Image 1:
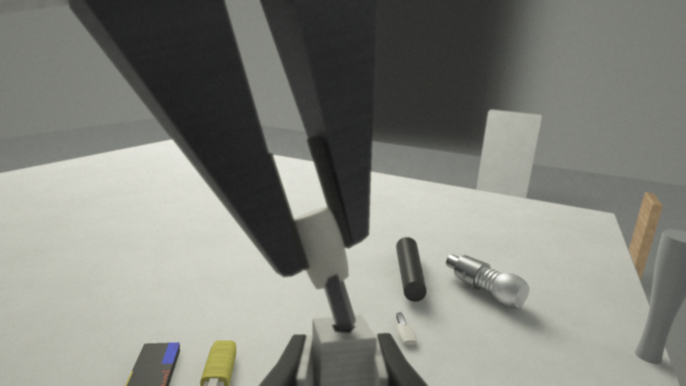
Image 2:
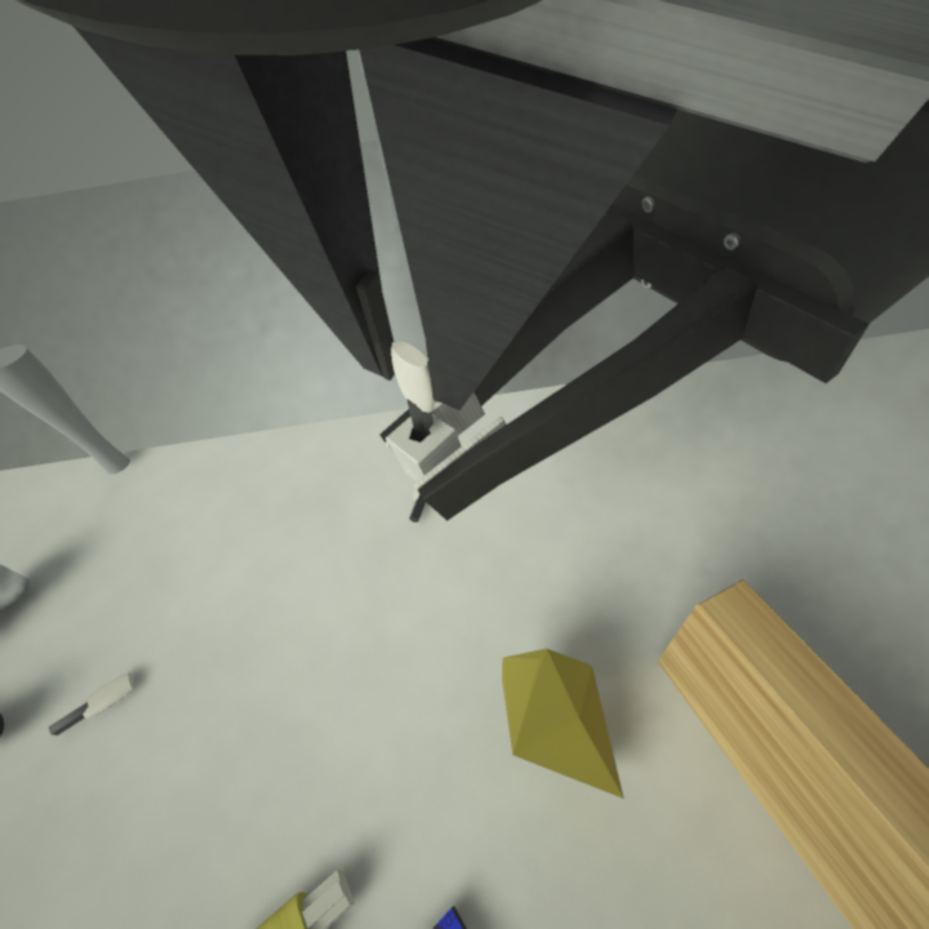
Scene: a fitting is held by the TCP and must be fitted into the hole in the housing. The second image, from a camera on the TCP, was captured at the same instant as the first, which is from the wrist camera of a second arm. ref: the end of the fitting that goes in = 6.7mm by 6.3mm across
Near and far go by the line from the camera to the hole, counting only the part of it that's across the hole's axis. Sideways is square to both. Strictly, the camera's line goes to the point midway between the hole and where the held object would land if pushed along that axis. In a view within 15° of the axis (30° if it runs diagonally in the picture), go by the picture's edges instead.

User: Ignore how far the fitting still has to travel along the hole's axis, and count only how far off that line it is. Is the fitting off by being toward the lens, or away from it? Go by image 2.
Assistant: Away from the lens, 1 mm.
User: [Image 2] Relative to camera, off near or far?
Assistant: Far
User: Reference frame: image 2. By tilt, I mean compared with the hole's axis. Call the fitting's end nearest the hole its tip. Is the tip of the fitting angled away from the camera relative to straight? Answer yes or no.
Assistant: yes
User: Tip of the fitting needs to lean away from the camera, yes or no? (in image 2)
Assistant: No
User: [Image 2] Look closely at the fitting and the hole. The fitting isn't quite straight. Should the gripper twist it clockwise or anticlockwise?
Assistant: clockwise
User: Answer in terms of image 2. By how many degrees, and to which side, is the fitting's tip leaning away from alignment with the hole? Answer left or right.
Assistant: 6 degrees, left
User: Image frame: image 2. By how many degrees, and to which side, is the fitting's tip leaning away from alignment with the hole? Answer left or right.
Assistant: 6 degrees, left
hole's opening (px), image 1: (343, 327)
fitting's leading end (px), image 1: (346, 325)
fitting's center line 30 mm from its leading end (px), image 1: (318, 237)
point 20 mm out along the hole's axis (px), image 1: (345, 266)
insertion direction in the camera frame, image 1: [-0.02, 0.99, 0.17]
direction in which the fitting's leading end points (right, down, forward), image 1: [0.28, 0.93, 0.22]
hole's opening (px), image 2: (419, 433)
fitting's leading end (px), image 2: (422, 424)
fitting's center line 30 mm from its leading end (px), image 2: (412, 371)
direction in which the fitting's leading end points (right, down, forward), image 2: [0.00, 0.37, 0.93]
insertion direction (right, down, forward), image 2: [0.22, 0.56, 0.80]
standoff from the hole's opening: 2 mm
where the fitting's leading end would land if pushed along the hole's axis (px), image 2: (424, 428)
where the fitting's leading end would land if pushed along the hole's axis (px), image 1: (346, 331)
